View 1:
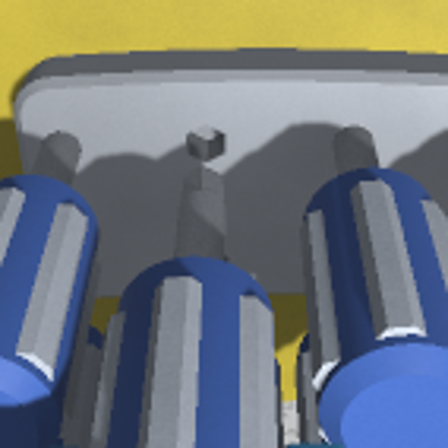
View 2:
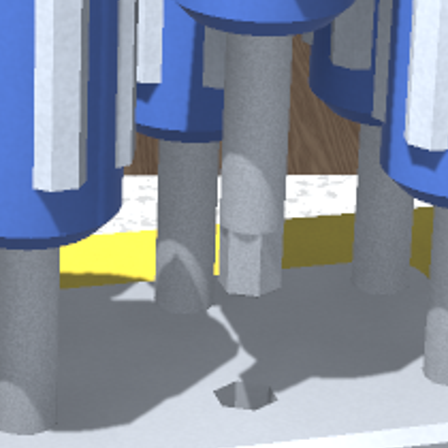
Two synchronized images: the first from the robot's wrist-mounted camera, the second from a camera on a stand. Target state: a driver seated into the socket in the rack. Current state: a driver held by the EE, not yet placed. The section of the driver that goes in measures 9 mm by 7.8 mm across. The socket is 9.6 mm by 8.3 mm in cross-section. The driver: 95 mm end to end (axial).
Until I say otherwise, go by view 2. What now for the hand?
It's lined up and straight, so slide it straight in.
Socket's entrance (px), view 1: [206, 143]
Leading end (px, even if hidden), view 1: [203, 183]
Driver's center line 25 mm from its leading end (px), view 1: [199, 254]
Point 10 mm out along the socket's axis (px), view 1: [204, 166]
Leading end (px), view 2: [249, 286]
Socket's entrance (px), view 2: [245, 395]
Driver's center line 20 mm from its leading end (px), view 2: [254, 154]
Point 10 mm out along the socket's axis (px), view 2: [248, 332]
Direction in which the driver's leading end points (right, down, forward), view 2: [-0.07, 0.93, 0.36]
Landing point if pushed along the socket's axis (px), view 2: [244, 395]
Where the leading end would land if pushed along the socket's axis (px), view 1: [206, 144]
